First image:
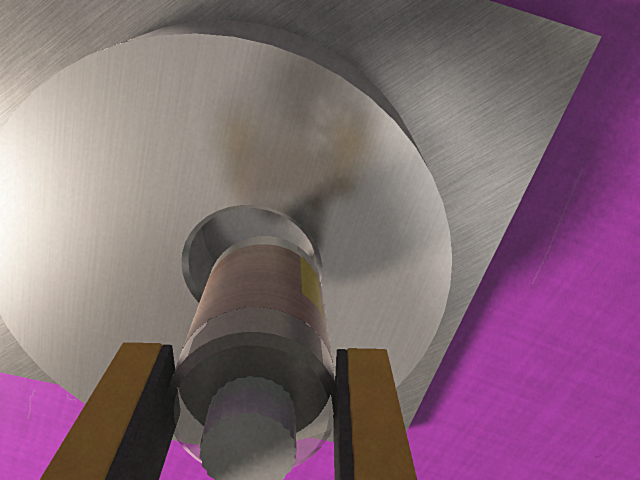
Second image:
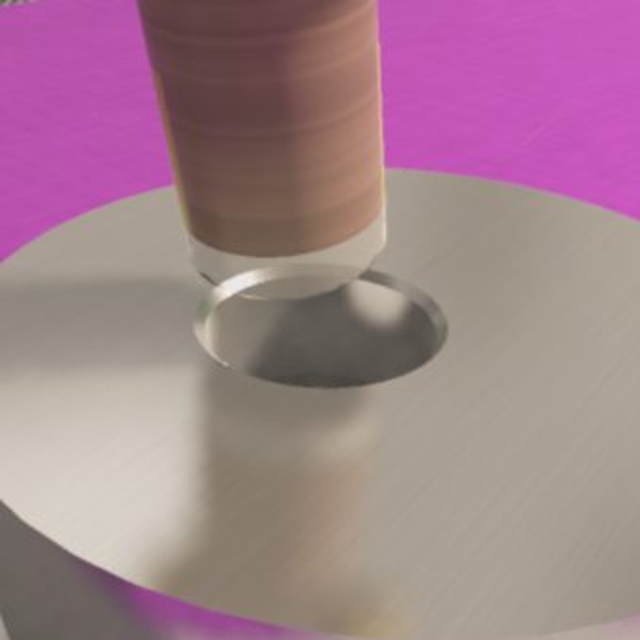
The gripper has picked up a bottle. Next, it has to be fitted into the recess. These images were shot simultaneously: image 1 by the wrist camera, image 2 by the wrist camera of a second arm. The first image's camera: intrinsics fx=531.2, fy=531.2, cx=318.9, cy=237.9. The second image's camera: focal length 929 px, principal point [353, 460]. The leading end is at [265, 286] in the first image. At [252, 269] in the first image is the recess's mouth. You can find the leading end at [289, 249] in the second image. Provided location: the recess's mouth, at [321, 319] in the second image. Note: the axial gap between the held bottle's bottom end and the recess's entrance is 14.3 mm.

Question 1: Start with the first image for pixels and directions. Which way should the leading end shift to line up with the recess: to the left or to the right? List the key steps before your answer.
Leading end at [265, 286], recess at [252, 269]
Gap along the axis ≈ 14.3 mm
Pushed straight in, it lands at [269, 265]
Its miss has a component of 16.2 px to the right
Scale that way ≈ 2.82 px/mm
Offset = 16.2 / 2.82 = 5.7 mm
So: left
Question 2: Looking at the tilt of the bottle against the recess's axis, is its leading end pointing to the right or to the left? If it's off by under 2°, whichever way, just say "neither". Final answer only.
neither
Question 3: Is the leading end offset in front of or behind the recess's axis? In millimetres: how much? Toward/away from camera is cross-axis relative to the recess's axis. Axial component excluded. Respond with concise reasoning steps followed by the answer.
The first image: leading end at [265, 286], recess at [252, 269]
The second image: leading end at [289, 249], recess at [321, 319]
Let g be the gap along the axis, d the offset away from the first image's camera, and s the offset to the right in the first image
s ≈ 5.7 mm
In the first image it looks 4.6 mm out along the axis: 0.52 g + 0.85 d - 0.02 s = 4.6
In the second image it looks 12.7 mm out along the axis: 0.88 g + 0.41 d + 0.25 s = 12.7
Solving: g = 14.3 mm, d = -3.2 mm
So: in front, 3.2 mm
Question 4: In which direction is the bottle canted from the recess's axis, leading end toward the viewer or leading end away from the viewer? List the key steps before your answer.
Leading end at [265, 286]
50 mm back along its center line: [256, 369]
If it were straight, that would be at [245, 395]
The difference has a component of 25.2 px toward the viewer
At about 3.13 px/mm, that's 25.2 / 3.13 = 8.1 mm
Its rear end leans asin(8.1 / 50) = 9° that way, so its leading end points away from the viewer
So: away
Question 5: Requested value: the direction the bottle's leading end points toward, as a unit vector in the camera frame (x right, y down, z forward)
[-0.05, -0.31, 0.95]
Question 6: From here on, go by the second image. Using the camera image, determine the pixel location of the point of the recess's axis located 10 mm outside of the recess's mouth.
[323, 272]
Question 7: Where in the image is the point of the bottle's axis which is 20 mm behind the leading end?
[276, 149]
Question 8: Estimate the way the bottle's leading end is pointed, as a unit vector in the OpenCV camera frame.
[0.06, 0.71, 0.70]
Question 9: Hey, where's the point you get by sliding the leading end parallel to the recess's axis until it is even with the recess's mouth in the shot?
[288, 317]
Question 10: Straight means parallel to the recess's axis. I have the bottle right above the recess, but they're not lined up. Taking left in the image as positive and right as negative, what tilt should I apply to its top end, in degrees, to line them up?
-6°
